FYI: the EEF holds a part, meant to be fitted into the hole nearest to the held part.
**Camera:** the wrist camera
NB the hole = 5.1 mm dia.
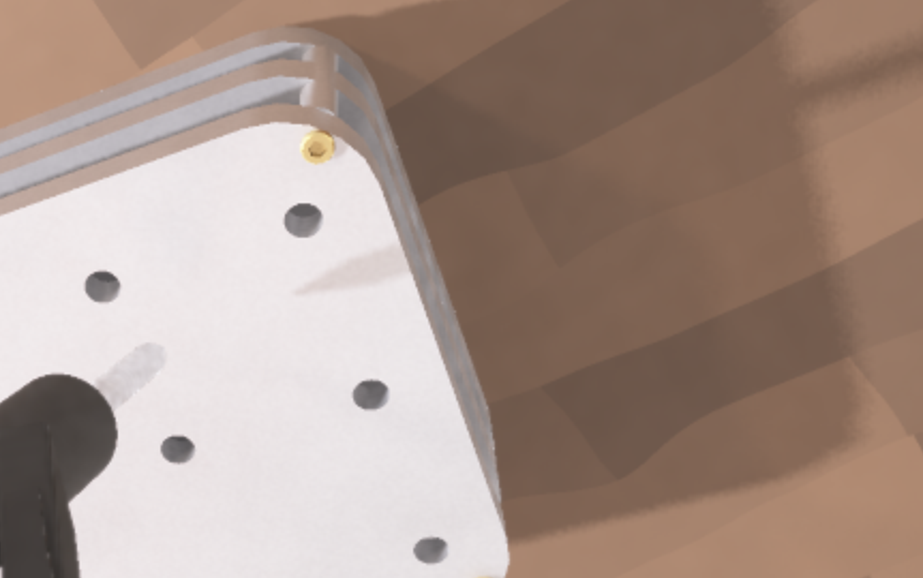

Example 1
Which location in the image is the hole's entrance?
[102, 287]
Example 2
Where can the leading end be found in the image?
[162, 348]
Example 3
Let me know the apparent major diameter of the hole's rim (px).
37 px
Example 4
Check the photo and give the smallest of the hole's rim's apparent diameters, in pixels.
32 px
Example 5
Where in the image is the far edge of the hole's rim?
[99, 302]
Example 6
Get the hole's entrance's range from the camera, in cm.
23.6 cm
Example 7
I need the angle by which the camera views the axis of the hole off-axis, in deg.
29.4°
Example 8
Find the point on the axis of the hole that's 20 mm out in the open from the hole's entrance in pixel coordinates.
[85, 362]
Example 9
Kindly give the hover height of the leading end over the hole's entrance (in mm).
11.0 mm
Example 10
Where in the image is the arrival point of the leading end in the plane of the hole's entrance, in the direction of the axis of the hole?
[169, 307]
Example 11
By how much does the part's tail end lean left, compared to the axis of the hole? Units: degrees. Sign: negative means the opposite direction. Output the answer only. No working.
14.1
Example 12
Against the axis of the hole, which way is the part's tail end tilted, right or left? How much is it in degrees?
Left, 14.1°
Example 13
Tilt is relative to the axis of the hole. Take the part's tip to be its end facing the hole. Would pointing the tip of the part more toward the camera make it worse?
No
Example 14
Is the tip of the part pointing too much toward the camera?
No
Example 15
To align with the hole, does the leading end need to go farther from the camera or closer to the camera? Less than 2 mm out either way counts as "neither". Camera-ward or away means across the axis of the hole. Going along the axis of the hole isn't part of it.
neither
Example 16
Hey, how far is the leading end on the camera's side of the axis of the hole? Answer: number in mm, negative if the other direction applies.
-1.4
